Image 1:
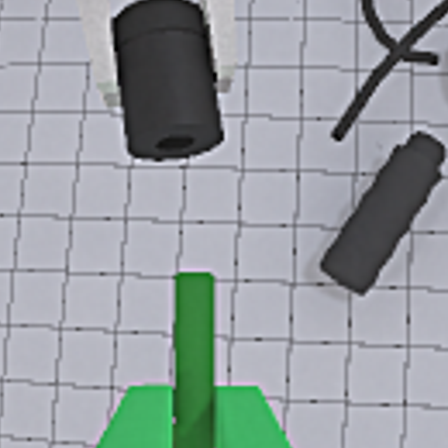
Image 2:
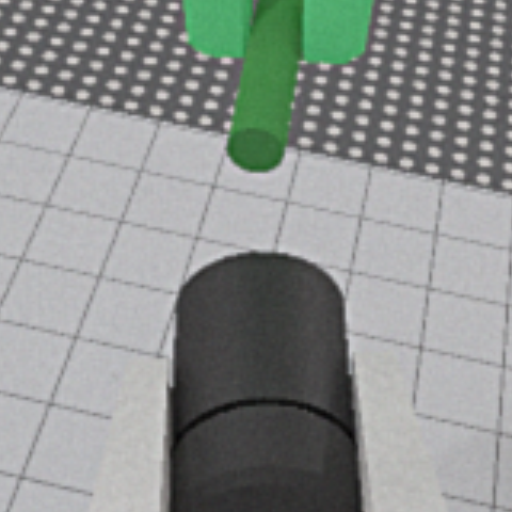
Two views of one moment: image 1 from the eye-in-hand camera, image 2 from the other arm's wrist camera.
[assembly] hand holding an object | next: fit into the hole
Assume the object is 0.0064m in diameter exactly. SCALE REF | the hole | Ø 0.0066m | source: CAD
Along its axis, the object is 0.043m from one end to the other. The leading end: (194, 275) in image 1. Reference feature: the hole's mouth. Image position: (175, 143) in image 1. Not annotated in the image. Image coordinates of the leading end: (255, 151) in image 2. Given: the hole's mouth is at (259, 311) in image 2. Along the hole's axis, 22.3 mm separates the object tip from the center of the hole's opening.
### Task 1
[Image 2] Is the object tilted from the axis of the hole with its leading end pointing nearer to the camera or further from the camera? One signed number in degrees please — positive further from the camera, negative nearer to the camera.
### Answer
-1
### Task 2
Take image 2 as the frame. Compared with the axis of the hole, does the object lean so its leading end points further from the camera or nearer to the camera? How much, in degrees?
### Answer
1° nearer
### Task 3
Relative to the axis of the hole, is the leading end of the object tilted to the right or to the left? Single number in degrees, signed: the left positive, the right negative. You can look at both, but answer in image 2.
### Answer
8
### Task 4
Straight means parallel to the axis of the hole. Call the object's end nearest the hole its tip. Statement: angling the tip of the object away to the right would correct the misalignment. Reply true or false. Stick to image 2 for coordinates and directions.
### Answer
true
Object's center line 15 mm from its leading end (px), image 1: (194, 371)
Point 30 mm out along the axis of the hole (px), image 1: (202, 323)
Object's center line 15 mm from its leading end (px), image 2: (271, 64)
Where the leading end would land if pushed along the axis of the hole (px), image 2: (260, 311)
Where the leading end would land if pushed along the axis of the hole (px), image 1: (175, 143)
